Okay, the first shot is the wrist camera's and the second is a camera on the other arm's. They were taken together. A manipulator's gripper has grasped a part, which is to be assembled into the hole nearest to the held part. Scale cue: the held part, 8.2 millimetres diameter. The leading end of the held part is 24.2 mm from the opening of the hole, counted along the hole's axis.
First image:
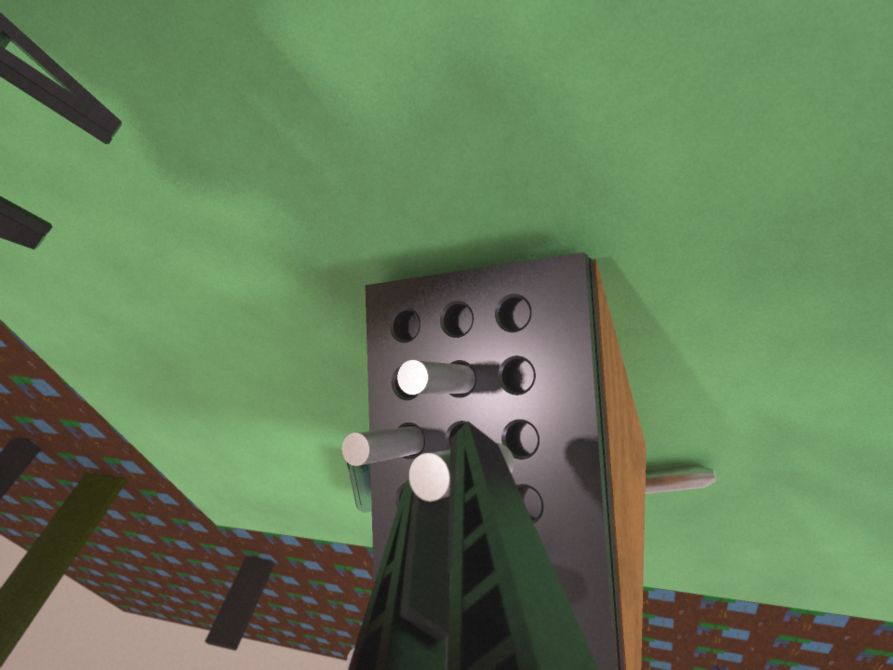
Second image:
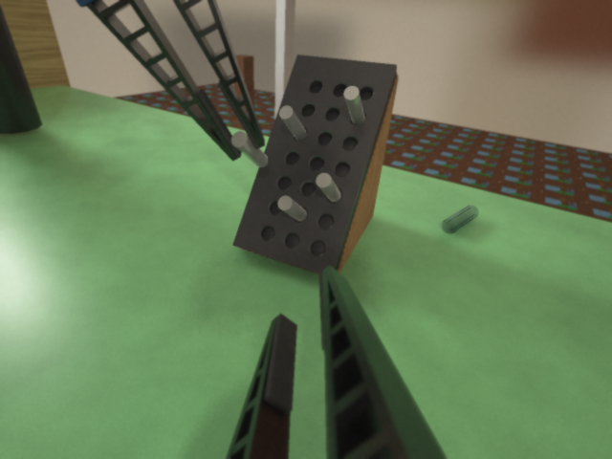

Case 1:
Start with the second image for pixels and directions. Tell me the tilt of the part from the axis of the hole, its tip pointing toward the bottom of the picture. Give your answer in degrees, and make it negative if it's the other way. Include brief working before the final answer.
Tip at x=264, y=163
30 mm back along its center line: x=242, y=142
If it were straight, that would be at x=240, y=140
The difference has a component of 1.9 px toward the bottom of the picture
At about 1.88 px/mm, that's 1.9 / 1.88 = 1.0 mm
Its rear end leans asin(1.0 / 30) = 2° that way, so its tip points toward the top of the picture
So: -2
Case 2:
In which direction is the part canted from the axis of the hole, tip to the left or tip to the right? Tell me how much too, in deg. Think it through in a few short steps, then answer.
Tip at x=264, y=163
30 mm back along its center line: x=242, y=142
If it were straight, that would be at x=240, y=140
The difference has a component of 2.6 px to the right
At about 1.85 px/mm, that's 2.6 / 1.85 = 1.4 mm
Its rear end leans asin(1.4 / 30) = 3° that way, so its tip points to the left
So: 3° left
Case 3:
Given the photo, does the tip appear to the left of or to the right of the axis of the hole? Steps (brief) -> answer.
Tip at x=264, y=163, hole at x=283, y=182
Gap along the axis ≈ 24.2 mm
Pushed straight in, it lands at x=278, y=177
Its miss has a component of 5.0 px to the left
Scale that way ≈ 1.47 px/mm
Offset = 5.0 / 1.47 = 3.4 mm
So: Left
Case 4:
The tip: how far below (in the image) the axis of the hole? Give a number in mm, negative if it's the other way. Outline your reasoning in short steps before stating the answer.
Tip at x=264, y=163, hole at x=283, y=182
Gap along the axis ≈ 24.2 mm
Pushed straight in, it lands at x=278, y=177
Its miss has a component of 6.1 px toward the top of the picture
Scale that way ≈ 1.48 px/mm
Offset = 6.1 / 1.48 = 4.1 mm
So: -4.1
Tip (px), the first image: x=505, y=459
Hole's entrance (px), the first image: x=520, y=439
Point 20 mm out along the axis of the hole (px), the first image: x=492, y=445
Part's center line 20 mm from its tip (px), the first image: x=465, y=468
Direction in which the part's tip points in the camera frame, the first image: [0.48, 0.10, 0.87]
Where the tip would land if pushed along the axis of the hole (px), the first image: x=537, y=450
